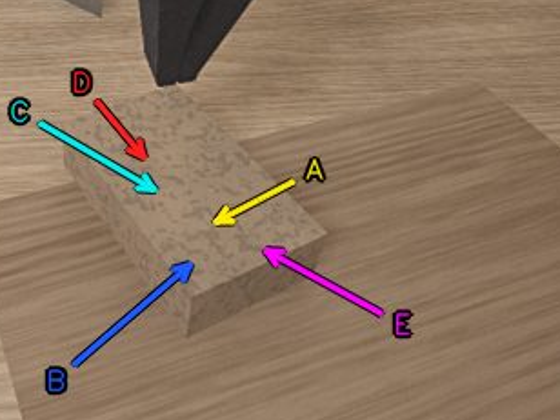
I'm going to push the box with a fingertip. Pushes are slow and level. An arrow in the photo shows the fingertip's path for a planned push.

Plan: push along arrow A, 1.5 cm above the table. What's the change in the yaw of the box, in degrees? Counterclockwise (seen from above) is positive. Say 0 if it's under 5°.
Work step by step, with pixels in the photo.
The push goes from (292, 181) to (216, 221).
In the photo, it goes mostly left.
The center of mass is at (180, 195).
The push's line passes below the center of mass.
Pushing left, below the center of mass, turns it clockwise.
Answer: -29
